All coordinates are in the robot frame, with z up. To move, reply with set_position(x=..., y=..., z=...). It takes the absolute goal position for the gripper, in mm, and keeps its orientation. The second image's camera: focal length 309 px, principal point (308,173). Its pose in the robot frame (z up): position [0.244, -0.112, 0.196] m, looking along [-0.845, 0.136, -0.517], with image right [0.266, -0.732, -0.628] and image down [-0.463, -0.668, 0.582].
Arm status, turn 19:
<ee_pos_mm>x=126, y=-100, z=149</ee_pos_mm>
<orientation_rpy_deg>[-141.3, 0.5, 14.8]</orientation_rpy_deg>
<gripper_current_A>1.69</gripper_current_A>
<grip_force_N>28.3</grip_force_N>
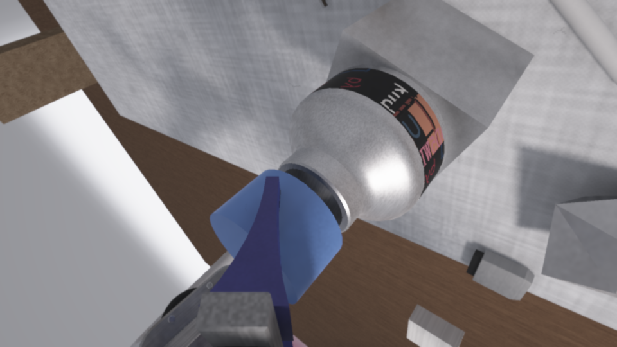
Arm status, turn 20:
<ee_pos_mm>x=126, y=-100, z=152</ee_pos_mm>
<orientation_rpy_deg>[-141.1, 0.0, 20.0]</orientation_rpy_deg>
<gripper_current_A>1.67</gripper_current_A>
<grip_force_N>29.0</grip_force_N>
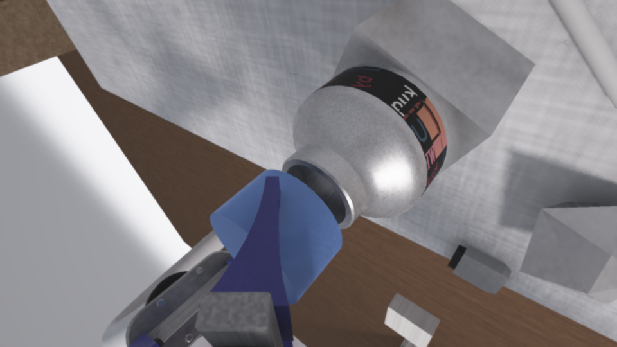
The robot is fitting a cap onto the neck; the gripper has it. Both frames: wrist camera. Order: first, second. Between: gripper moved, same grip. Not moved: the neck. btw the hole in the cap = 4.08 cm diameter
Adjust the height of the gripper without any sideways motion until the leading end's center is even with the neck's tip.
set_position(x=126, y=-100, z=141)
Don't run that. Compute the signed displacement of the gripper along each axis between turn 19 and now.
x=0, y=0, z=3
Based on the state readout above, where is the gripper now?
x=126, y=-100, z=152
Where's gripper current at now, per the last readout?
1.67 A
